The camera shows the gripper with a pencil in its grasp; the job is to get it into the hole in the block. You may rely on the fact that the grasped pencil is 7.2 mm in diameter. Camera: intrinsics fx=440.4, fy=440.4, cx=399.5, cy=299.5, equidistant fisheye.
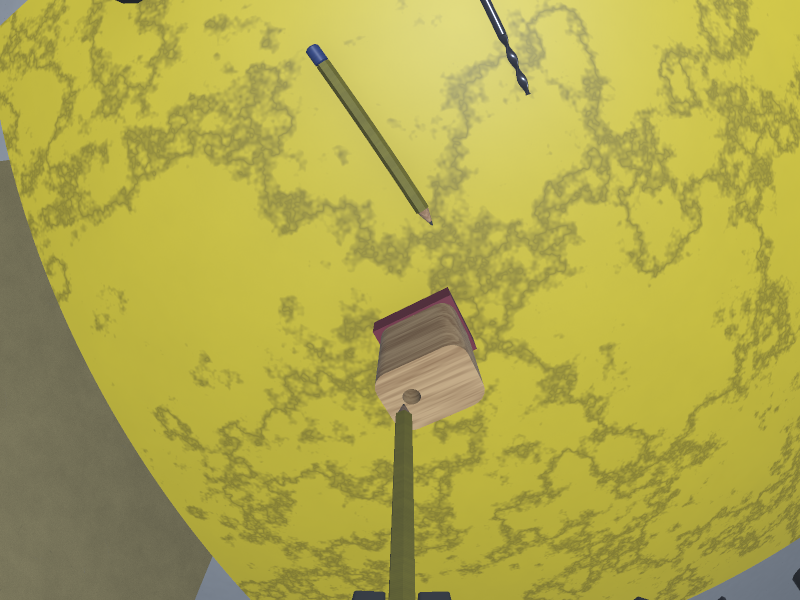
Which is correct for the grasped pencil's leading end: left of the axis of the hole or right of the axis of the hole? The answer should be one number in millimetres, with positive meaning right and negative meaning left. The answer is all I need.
-3

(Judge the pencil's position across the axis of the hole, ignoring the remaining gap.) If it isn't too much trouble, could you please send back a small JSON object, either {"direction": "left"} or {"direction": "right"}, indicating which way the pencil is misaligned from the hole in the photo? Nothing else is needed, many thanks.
{"direction": "left"}

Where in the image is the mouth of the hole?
x=411, y=396

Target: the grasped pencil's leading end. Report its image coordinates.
x=403, y=404

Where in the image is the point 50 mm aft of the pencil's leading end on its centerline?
x=402, y=489

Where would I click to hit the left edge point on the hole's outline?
x=402, y=396

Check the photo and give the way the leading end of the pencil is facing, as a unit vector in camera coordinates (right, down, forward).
[0.01, -0.33, 0.94]

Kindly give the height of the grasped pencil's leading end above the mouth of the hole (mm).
7 mm

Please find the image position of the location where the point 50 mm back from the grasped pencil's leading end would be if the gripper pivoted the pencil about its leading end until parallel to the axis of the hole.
x=402, y=489

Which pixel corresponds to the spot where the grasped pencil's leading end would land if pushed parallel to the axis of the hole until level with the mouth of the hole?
x=403, y=395
